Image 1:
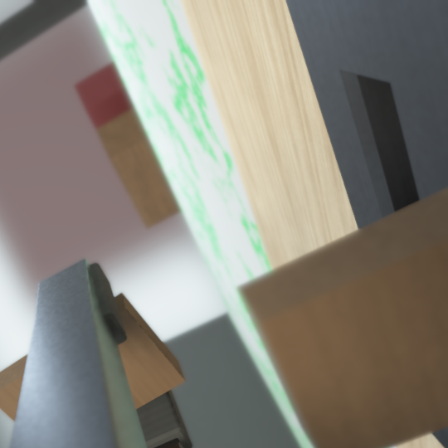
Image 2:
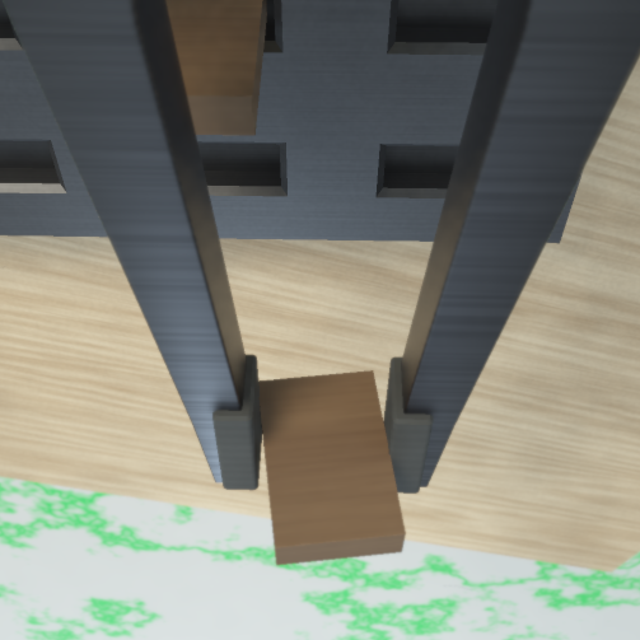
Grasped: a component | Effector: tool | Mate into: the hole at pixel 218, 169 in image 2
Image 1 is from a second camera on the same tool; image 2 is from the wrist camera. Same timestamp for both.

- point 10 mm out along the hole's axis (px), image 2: (212, 210)
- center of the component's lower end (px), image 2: (315, 386)
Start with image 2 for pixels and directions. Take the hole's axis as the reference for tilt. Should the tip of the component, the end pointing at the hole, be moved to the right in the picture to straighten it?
Yes
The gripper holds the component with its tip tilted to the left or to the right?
The tip is tilted to the left.
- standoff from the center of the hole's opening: 35 mm
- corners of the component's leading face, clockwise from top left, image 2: (257, 380), (373, 369), (370, 392), (259, 402)
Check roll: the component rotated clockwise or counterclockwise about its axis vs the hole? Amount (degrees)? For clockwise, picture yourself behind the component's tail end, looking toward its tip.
0.2 deg clockwise
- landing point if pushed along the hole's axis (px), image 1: (366, 238)
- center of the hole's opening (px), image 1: (387, 166)
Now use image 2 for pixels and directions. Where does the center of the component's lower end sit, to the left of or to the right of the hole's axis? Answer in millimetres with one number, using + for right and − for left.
18
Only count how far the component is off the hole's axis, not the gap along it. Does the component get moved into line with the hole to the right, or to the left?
left
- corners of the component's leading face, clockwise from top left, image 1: (122, 291), (178, 360), (185, 380), (126, 309)
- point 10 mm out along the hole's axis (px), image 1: (304, 207)
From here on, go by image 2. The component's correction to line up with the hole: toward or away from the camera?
Toward
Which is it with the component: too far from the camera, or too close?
Too far from the camera, 11 mm.
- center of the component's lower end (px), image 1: (154, 336)
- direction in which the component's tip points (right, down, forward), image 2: [-0.12, -0.83, 0.54]
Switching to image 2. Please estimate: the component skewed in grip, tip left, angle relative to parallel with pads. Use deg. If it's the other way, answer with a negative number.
8.0
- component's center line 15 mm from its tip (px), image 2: (327, 467)
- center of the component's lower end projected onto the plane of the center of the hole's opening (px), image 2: (319, 231)
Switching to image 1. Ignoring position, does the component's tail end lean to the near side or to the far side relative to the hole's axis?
far side
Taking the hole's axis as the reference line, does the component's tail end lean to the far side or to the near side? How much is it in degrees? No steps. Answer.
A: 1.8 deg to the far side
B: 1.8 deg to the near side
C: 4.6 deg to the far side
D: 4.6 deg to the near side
C
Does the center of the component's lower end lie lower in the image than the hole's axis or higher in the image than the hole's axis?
lower
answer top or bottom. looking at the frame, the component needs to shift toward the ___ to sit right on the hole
top
